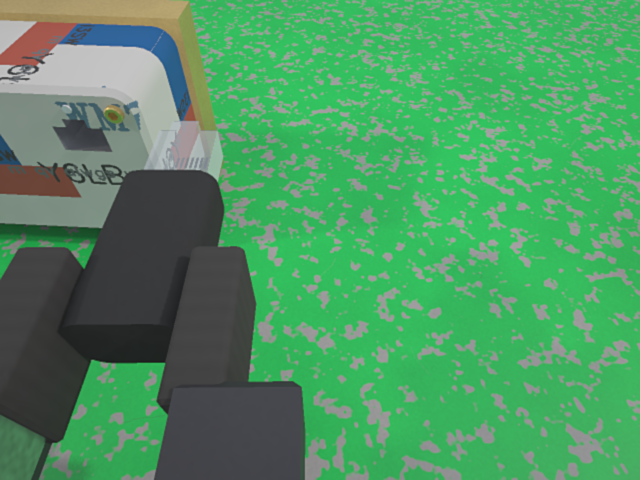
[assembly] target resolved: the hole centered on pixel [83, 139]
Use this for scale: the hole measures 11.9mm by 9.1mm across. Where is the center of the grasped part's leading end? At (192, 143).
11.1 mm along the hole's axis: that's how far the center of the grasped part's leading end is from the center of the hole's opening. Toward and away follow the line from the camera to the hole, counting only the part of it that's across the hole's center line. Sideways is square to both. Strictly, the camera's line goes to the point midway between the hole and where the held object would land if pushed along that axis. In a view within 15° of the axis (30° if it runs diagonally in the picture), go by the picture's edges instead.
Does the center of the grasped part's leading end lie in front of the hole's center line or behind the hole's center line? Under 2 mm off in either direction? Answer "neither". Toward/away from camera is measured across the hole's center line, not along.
In front

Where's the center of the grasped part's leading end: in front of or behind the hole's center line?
In front

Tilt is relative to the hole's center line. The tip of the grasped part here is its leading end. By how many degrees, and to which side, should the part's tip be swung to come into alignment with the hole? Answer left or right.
2.7 degrees, right

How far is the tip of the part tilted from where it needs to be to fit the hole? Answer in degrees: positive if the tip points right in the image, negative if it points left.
-2.7°

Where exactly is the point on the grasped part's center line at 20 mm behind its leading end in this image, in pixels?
(170, 214)

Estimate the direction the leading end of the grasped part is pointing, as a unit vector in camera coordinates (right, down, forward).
[-0.01, -0.77, 0.64]

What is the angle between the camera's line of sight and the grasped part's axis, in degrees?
40.1

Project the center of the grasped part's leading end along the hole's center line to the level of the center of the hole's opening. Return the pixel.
(204, 112)

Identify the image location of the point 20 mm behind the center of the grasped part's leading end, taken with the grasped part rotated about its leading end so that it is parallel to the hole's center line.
(164, 214)
